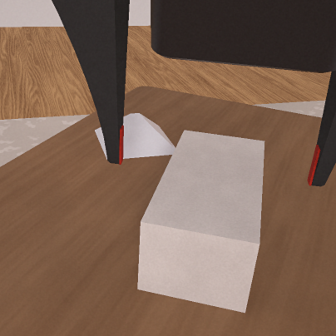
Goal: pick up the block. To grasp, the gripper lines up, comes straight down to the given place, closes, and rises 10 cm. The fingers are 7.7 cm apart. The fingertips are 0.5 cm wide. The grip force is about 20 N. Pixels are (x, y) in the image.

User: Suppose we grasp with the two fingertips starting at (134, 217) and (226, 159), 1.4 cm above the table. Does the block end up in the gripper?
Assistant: No.
